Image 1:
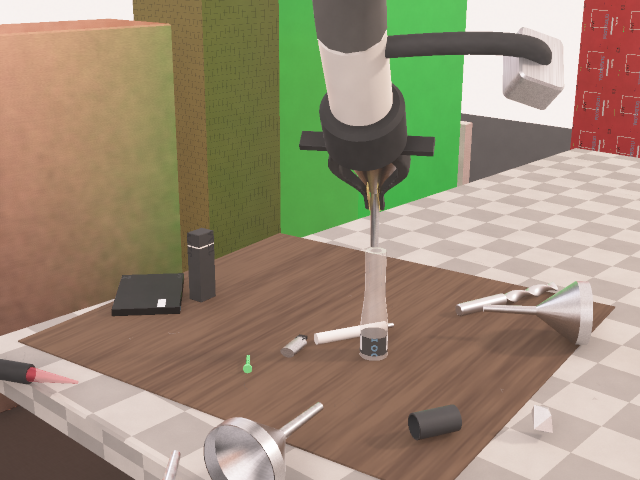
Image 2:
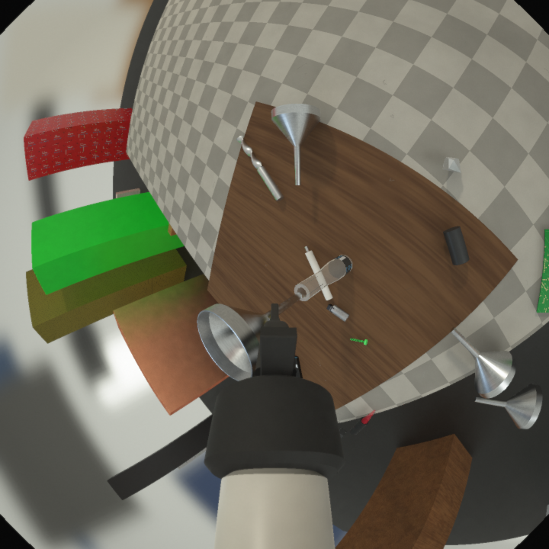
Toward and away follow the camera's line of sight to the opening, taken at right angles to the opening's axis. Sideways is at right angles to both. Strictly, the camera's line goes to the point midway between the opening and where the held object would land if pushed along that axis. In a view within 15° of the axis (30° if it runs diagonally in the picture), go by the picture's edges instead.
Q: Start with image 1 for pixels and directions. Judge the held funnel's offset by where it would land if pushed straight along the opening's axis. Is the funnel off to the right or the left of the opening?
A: It's off to the left.
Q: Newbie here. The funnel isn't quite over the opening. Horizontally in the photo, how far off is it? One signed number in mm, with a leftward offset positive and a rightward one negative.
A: +1.5 mm
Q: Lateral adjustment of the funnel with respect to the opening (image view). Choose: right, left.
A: Right
